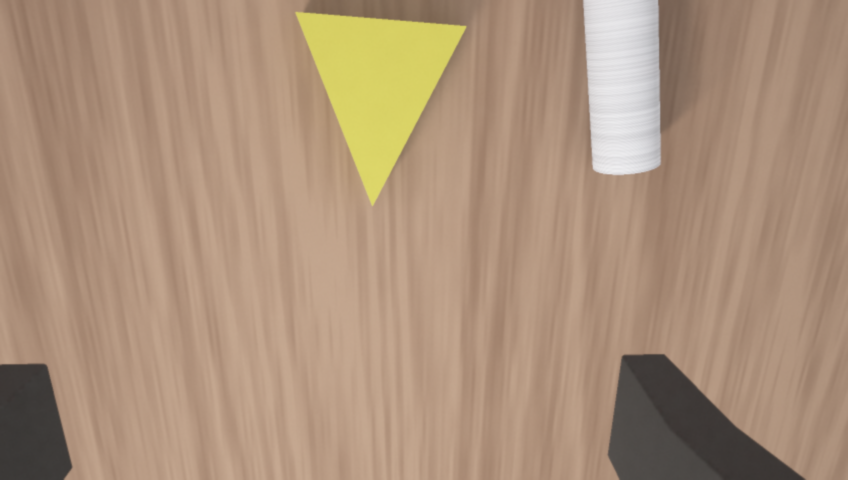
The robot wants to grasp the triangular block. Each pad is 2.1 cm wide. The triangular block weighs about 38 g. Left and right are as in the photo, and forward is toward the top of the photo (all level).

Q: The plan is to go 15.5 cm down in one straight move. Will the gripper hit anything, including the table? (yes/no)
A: no
